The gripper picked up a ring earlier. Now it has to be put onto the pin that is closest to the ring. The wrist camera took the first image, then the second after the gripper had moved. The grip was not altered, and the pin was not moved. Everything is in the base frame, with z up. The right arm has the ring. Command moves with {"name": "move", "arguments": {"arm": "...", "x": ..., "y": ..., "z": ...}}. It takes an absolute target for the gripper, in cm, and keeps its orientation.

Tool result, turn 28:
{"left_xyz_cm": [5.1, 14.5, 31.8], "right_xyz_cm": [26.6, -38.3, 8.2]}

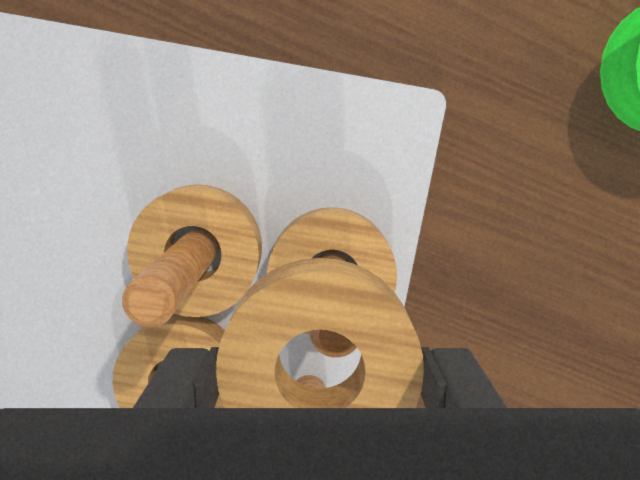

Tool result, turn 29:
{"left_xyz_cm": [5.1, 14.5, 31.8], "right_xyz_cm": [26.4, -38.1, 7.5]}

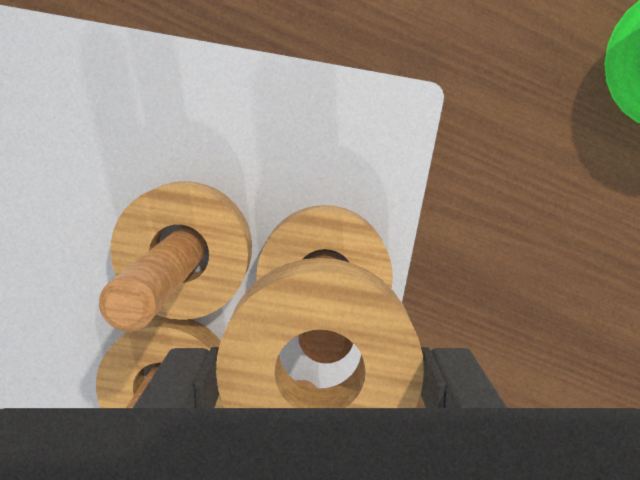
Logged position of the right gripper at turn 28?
[26.6, -38.3, 8.2]
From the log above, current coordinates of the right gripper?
[26.4, -38.1, 7.5]
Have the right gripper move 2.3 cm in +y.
{"name": "move", "arguments": {"arm": "right", "x": 26.4, "y": -35.8, "z": 7.5}}
